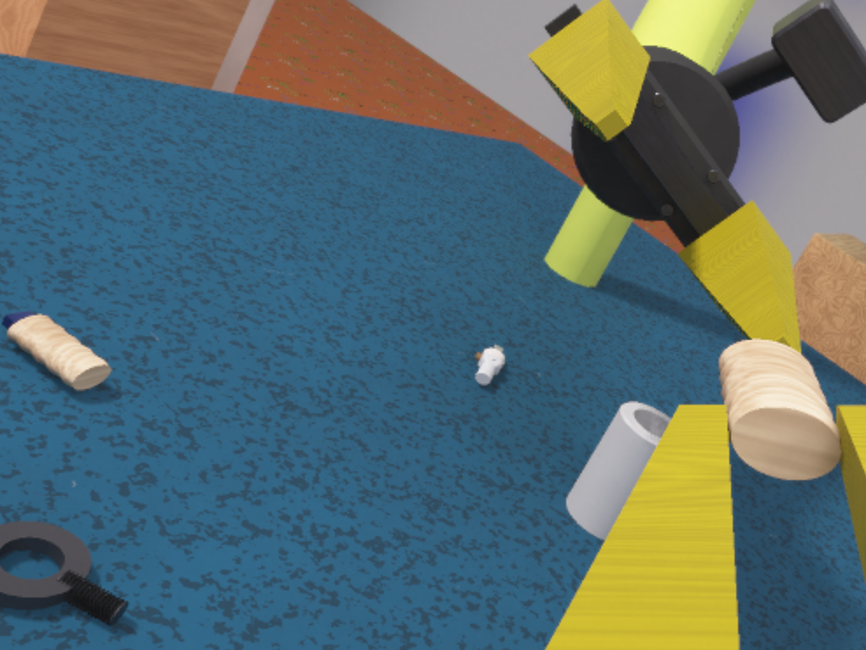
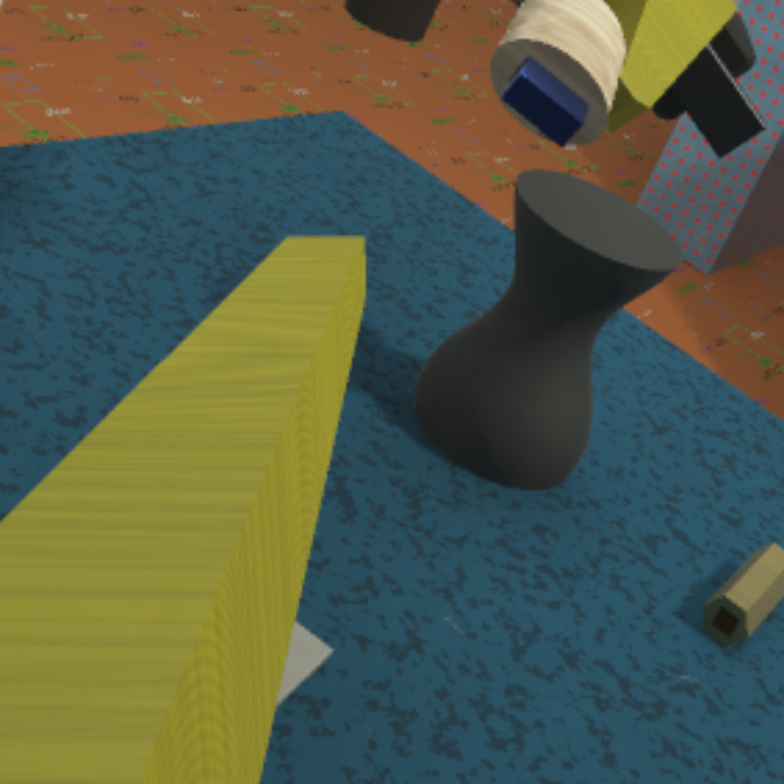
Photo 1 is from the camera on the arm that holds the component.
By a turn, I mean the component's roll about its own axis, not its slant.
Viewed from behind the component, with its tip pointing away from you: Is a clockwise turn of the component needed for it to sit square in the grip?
no

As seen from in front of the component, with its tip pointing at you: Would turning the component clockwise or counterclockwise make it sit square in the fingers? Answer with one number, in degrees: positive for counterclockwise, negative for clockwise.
-15

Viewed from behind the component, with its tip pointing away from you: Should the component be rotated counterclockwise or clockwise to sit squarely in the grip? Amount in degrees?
counterclockwise, 15°
